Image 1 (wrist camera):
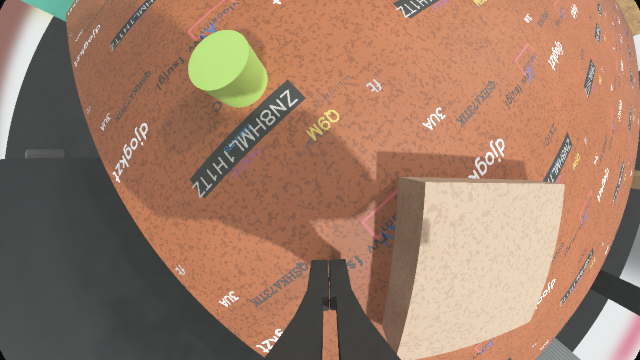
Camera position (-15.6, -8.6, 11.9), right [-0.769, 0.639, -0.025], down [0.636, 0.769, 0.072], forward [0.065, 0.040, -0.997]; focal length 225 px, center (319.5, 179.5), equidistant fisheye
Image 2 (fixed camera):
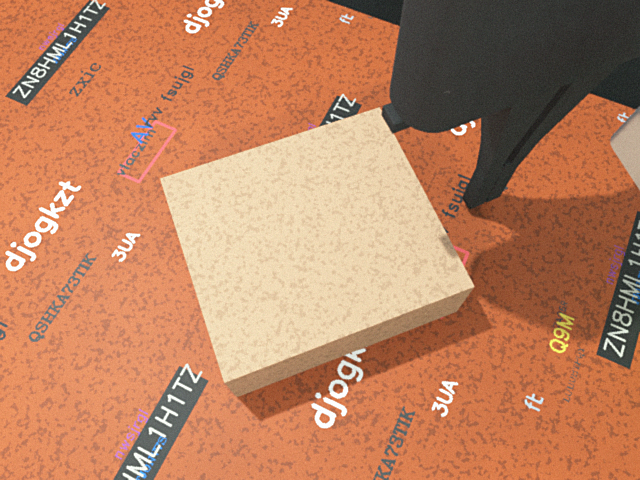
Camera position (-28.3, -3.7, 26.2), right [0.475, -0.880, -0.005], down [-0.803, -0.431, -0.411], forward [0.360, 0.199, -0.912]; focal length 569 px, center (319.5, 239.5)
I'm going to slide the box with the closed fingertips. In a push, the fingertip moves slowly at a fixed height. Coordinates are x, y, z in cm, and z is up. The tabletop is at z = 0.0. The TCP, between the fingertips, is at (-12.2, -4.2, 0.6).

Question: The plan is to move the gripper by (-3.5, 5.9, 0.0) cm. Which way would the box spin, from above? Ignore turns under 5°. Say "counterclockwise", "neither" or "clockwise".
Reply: counterclockwise

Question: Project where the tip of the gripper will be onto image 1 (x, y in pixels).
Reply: (431, 291)

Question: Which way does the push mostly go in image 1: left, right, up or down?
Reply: right

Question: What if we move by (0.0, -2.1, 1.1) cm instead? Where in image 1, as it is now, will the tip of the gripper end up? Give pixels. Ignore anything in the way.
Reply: (301, 245)
